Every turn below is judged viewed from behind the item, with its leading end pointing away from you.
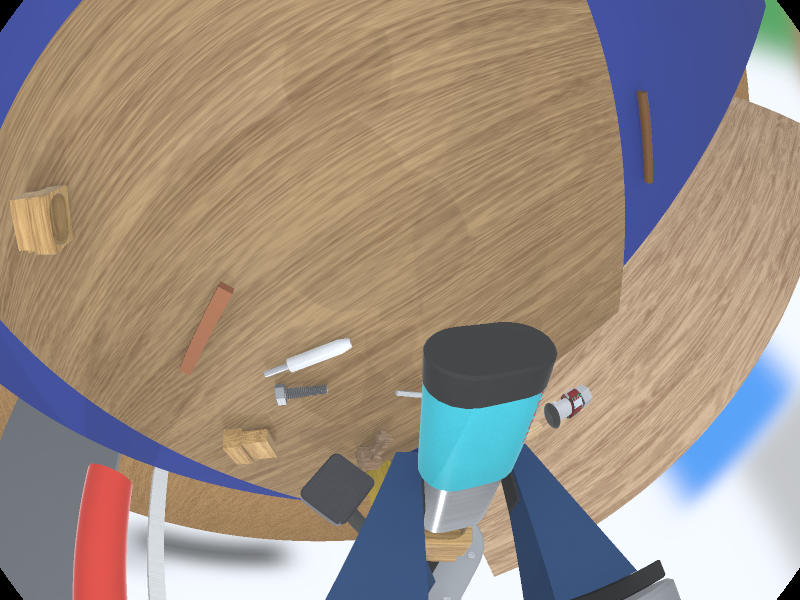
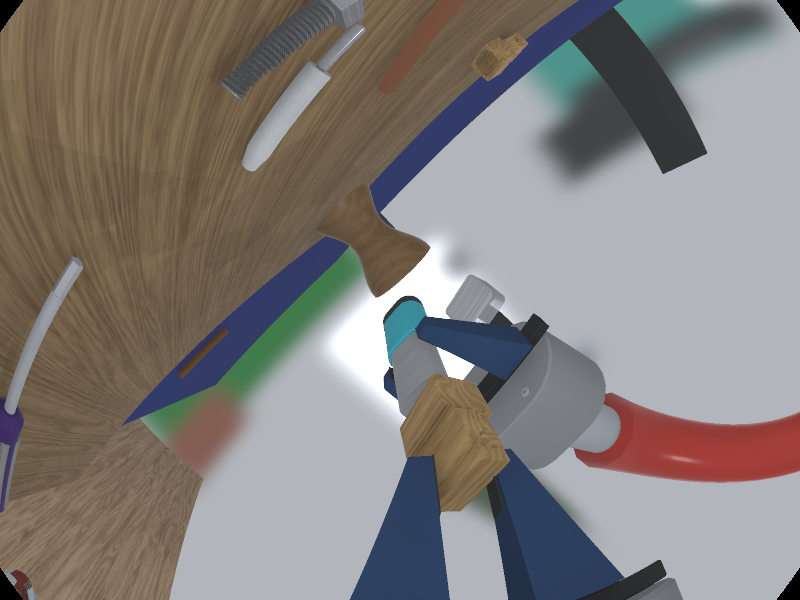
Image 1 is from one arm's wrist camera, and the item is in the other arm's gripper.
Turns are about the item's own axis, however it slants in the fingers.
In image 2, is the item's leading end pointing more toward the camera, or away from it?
Away
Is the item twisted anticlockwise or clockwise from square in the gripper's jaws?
Clockwise
